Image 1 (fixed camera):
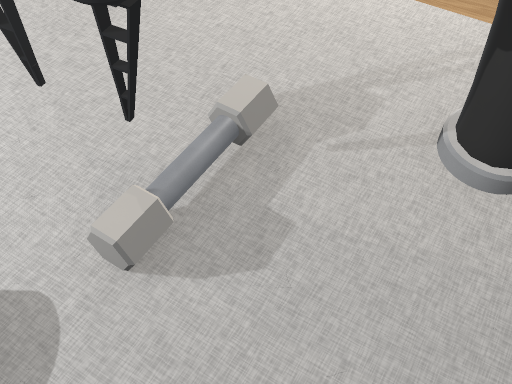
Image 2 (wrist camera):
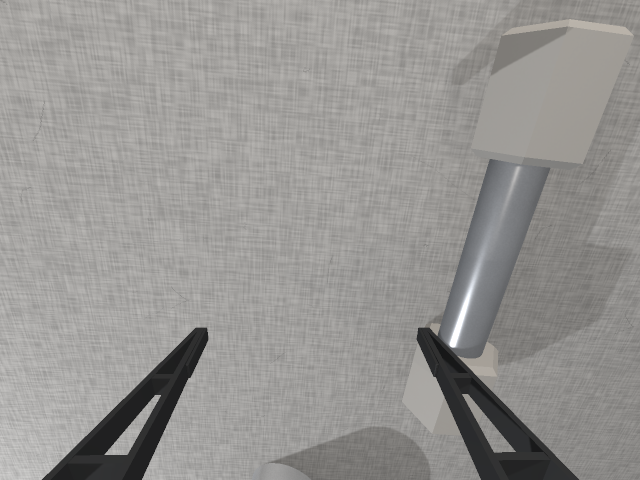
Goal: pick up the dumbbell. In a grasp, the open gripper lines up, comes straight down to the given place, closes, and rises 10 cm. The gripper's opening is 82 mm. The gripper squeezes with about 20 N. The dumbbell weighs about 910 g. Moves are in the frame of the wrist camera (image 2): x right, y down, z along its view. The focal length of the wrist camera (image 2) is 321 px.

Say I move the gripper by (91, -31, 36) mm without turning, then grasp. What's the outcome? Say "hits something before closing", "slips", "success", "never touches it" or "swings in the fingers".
success

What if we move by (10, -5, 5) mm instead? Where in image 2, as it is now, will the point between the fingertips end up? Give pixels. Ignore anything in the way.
(338, 317)

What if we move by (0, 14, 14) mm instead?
(313, 356)

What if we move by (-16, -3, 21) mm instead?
(278, 314)

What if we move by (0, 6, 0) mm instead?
(313, 347)

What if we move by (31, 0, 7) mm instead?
(389, 328)

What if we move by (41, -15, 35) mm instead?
(395, 283)

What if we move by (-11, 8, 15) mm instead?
(288, 342)
